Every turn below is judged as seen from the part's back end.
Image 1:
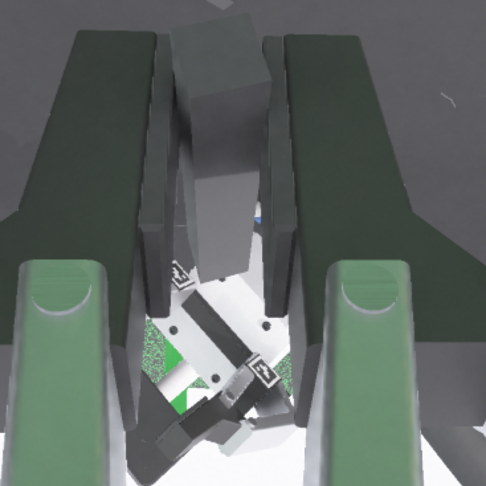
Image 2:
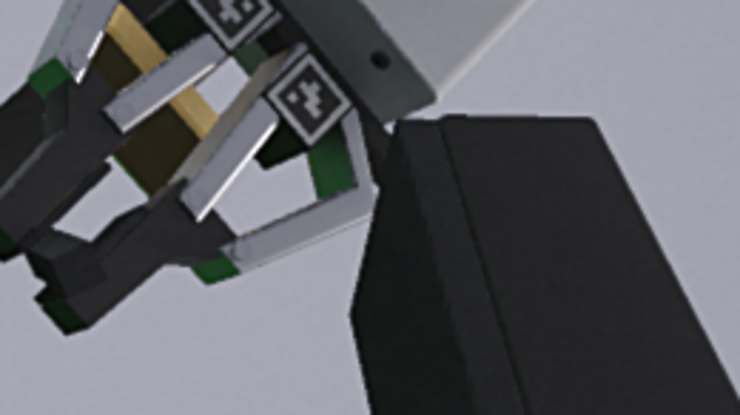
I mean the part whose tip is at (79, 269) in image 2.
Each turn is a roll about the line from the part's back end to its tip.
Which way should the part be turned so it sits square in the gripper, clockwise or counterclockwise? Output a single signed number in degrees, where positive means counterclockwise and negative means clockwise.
-16
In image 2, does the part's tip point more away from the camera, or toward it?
toward
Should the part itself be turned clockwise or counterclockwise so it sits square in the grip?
clockwise
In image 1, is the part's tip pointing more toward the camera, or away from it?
away
